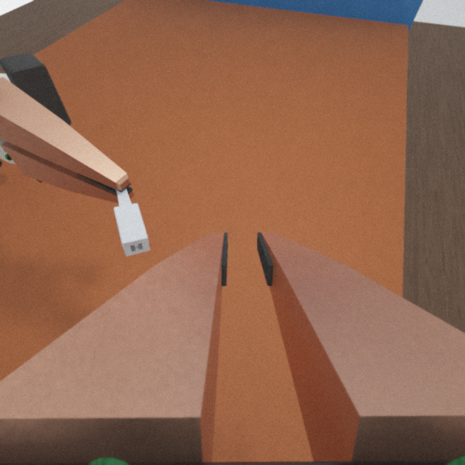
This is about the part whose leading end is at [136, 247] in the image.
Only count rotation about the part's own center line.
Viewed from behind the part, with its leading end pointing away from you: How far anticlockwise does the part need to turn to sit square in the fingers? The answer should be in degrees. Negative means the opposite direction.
-5
